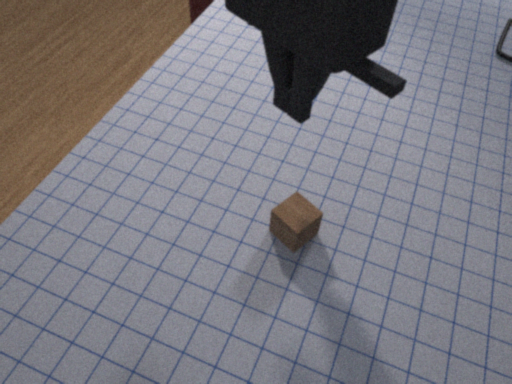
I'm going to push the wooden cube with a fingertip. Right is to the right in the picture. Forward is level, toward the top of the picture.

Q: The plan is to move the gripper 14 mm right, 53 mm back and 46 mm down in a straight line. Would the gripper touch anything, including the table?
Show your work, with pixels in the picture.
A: Path of the gripper's tip: (291, 111) to (312, 243)
Height above the table: 58 mm to 11 mm
After 58 mm, a finger hits the wooden cube at (315, 216).
Answer: Yes
